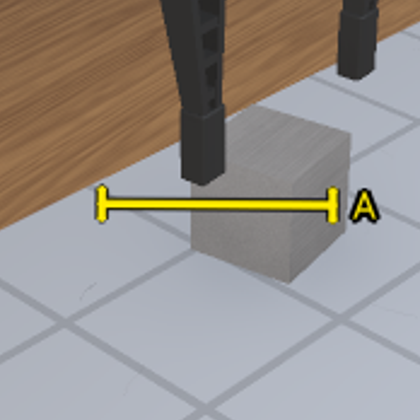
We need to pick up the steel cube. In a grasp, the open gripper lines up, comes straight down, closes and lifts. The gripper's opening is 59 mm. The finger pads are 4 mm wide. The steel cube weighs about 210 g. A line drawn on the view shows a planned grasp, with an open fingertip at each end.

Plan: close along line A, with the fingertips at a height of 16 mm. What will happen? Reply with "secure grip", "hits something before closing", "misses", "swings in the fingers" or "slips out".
slips out
